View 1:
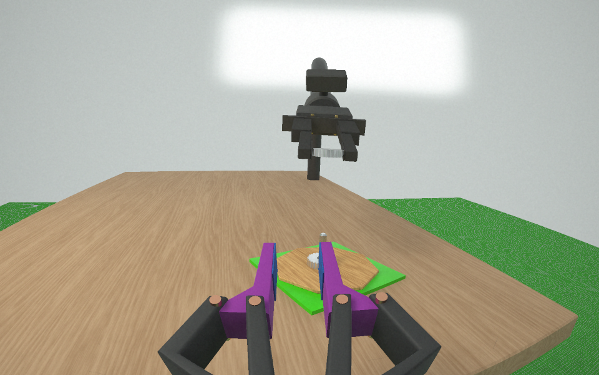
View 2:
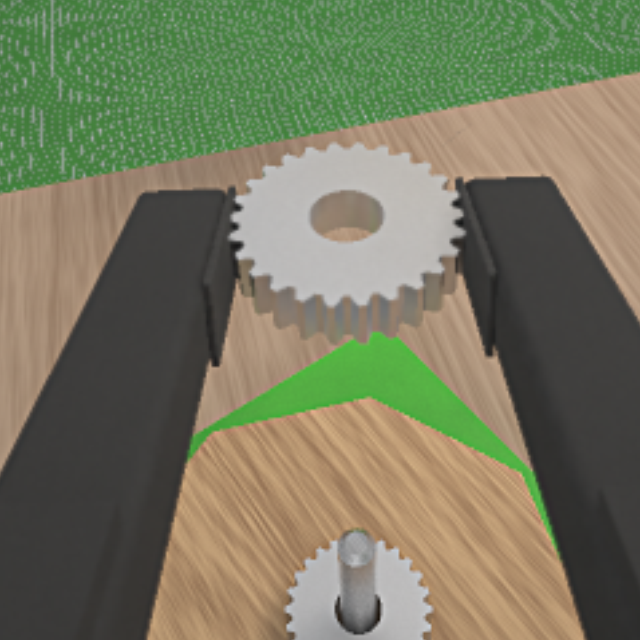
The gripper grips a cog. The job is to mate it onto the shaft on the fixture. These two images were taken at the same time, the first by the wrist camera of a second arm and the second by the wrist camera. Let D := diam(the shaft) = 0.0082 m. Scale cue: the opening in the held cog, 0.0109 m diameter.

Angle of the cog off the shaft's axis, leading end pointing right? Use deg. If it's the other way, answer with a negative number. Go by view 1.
0
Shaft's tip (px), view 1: (323, 233)
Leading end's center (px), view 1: (327, 156)
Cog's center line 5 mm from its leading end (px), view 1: (327, 151)
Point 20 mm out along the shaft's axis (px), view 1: (324, 216)
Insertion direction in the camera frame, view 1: [-0.04, 0.98, 0.20]
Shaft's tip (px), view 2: (356, 543)
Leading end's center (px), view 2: (347, 253)
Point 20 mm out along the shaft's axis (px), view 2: (354, 491)
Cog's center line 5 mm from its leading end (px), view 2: (346, 228)
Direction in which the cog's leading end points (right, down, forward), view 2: [0.04, 0.80, 0.59]
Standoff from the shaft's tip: 85.9 mm
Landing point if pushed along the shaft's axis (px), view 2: (356, 545)
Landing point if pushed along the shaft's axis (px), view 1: (323, 233)
